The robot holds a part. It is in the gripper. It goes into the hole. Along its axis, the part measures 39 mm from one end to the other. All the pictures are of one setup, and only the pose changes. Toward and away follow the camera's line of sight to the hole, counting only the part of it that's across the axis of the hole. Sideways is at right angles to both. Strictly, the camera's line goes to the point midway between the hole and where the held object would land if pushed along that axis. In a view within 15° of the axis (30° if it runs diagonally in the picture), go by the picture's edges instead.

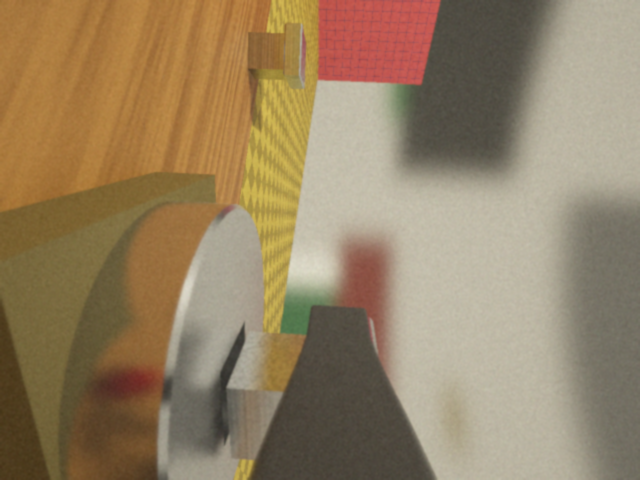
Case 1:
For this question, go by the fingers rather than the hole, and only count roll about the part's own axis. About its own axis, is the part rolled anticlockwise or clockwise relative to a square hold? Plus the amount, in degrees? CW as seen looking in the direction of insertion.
5 deg anticlockwise

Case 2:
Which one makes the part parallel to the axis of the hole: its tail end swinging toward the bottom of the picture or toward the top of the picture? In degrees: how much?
0 deg
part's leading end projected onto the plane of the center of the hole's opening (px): (234,390)
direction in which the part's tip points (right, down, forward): [-1.00, -0.05, 0.03]

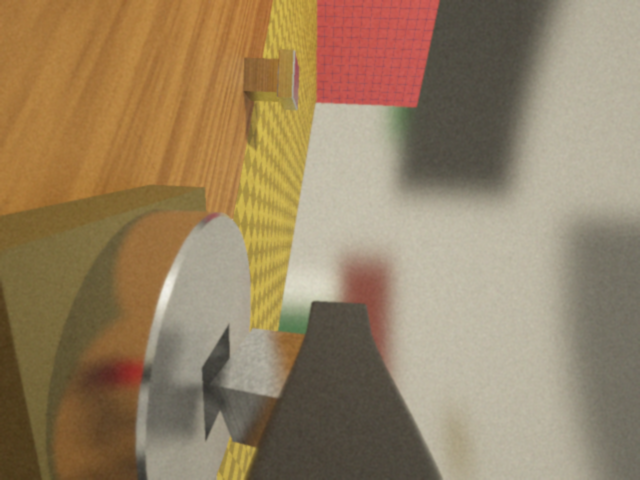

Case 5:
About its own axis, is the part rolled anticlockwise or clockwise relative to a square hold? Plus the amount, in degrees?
13 deg anticlockwise

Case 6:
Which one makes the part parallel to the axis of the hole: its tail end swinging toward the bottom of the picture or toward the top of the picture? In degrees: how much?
5 deg up
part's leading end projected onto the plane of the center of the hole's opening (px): (222,381)
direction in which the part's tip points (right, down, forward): [-0.93, 0.00, 0.38]
